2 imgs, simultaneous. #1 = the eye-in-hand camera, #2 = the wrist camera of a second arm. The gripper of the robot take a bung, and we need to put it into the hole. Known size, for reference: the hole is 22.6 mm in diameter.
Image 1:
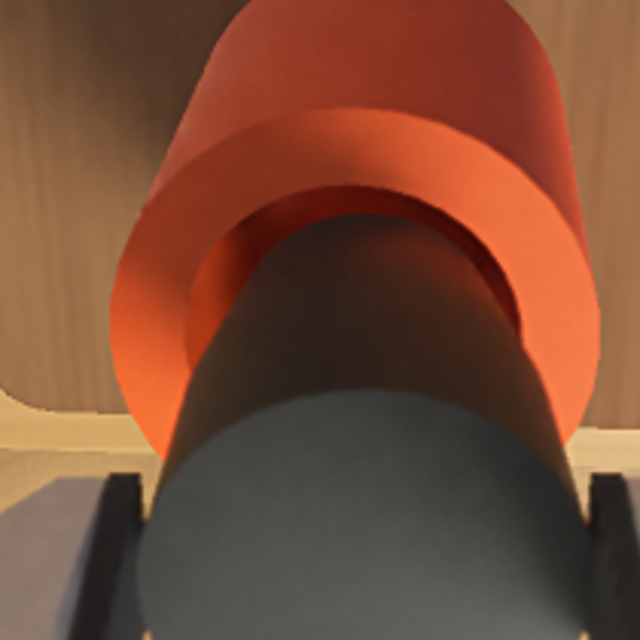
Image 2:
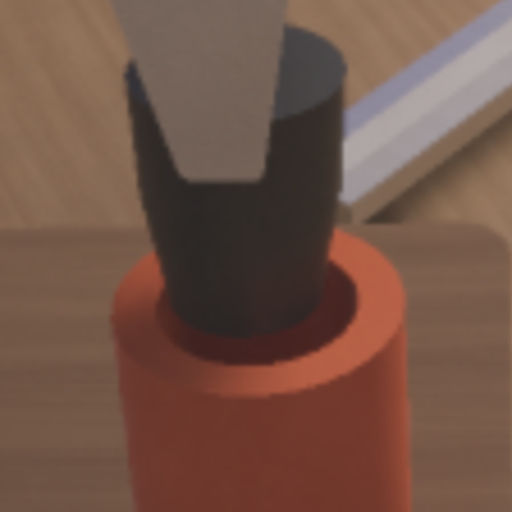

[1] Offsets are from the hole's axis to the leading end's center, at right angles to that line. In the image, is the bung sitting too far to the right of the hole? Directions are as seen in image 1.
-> Yes
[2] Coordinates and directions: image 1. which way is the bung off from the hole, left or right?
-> right
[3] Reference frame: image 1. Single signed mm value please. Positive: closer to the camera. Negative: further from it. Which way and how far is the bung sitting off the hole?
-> 1.4
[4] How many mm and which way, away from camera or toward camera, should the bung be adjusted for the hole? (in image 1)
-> 1.4 mm away from the camera.
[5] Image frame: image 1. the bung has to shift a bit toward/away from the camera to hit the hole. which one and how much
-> away, 1.4 mm
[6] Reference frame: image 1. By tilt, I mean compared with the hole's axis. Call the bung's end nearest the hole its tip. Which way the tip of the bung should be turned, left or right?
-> It should be turned to the right.
